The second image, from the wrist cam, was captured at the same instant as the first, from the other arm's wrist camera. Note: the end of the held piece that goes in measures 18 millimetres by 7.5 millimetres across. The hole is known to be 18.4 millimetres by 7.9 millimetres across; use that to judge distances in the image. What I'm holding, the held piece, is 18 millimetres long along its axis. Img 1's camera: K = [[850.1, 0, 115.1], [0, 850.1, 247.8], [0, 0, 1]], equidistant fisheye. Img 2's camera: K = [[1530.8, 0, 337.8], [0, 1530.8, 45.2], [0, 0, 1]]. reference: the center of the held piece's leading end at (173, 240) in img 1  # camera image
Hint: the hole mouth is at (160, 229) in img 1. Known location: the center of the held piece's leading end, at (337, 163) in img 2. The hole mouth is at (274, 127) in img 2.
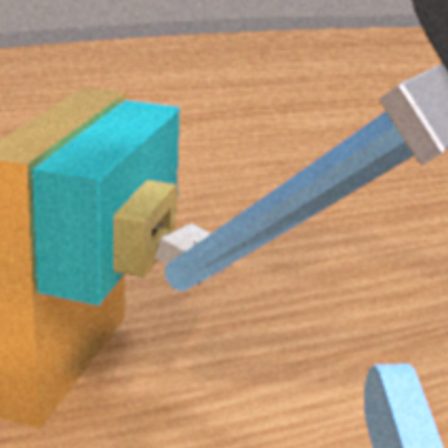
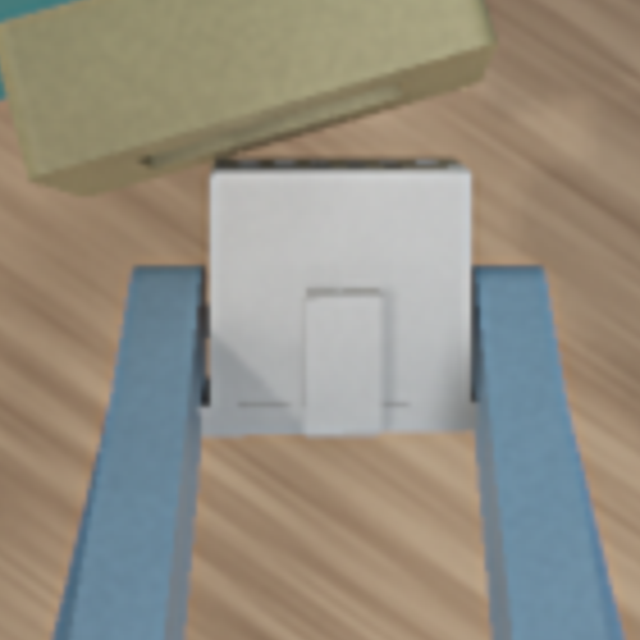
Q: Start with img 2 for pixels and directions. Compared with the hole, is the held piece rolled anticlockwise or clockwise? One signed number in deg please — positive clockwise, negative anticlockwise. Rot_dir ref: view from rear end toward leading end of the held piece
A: +4
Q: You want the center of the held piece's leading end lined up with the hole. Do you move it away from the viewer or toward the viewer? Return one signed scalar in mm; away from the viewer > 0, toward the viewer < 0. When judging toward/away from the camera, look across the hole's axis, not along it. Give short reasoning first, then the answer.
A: Img 2: leading end at (337, 163), hole at (274, 127)
Img 1: leading end at (173, 240), hole at (160, 229)
Let g be the gap along the axis, d the offset away from img 2's camera, and s the offset to the right in img 2
s ≈ 3.6 mm
In img 2 it looks 3.7 mm out along the axis: 0.99 g + 0.12 d = 3.7
In img 1 it looks 2.6 mm across the axis (down is positive): 0.9 d - 0.43 s = 2.6
Solving: g = 3.2 mm, d = 4.6 mm
Answer: -4.6
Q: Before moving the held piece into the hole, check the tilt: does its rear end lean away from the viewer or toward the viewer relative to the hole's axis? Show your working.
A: If it were straight, the held piece would be seen about 85° from end-on
It's seen about 97° from end-on
Its rear end leans 97 - 85 = 12° away from the viewer, so its leading end points toward the viewer
Answer: Away
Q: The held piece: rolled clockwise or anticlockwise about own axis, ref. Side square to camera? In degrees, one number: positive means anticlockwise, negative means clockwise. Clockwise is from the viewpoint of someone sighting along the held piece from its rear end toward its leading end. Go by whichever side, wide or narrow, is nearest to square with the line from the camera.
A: -4
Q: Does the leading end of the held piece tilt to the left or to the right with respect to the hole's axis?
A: Right
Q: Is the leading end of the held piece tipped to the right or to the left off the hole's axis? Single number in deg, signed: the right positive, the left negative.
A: +16
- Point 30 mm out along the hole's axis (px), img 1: (252, 246)
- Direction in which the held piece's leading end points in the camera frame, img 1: [-0.77, -0.45, 0.45]
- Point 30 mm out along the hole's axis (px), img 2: (399, 566)
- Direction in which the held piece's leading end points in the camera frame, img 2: [0.00, -1.00, -0.04]
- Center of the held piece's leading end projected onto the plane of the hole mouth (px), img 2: (325, 120)
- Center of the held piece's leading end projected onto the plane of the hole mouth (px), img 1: (164, 238)
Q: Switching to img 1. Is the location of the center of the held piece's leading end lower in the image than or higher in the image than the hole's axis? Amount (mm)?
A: 2.6 mm lower
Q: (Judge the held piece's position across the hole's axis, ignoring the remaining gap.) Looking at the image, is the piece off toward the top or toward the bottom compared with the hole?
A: It's off toward the bottom of the image.
